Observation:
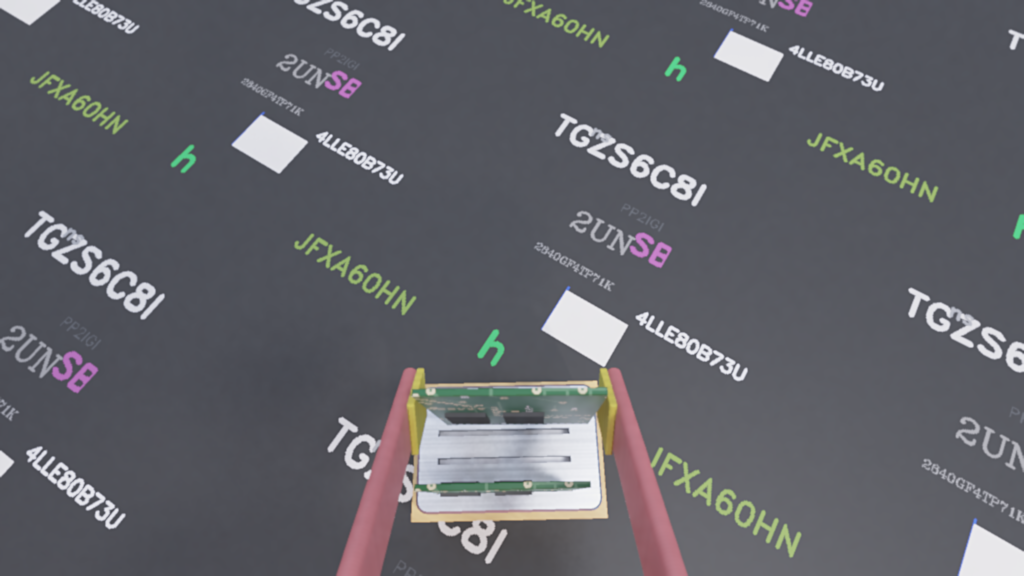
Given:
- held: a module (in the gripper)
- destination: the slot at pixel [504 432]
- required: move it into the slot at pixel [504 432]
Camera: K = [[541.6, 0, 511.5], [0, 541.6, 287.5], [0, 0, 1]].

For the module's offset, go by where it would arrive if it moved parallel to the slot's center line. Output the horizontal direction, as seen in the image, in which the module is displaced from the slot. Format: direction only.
right
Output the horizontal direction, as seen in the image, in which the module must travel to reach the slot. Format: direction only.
left
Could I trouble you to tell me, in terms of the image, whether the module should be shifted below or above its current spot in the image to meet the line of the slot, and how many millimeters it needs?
Below, 1 mm
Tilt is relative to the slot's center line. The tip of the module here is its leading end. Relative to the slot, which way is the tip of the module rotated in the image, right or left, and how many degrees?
Right, 3 degrees
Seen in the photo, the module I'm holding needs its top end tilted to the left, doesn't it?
No
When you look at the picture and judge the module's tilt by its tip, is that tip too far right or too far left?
The tip is too far right.
